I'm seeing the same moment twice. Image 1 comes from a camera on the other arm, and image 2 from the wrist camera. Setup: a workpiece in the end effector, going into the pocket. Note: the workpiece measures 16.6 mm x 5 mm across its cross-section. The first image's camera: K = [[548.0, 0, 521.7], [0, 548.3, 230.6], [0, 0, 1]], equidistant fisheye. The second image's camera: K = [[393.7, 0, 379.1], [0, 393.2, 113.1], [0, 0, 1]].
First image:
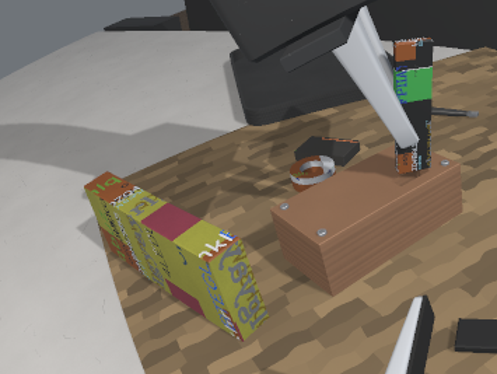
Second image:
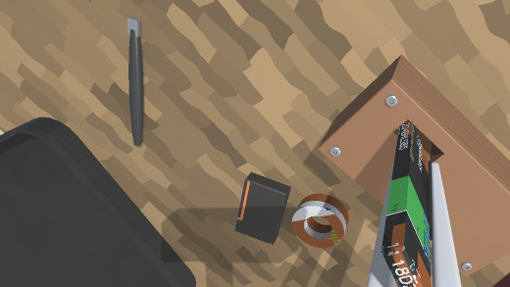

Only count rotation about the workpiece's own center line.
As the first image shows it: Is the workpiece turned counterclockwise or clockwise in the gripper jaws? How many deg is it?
counterclockwise, 19°
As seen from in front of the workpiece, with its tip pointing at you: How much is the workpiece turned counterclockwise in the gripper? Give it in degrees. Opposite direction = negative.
-19
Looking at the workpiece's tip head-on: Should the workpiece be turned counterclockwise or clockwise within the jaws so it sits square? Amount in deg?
counterclockwise, 19°
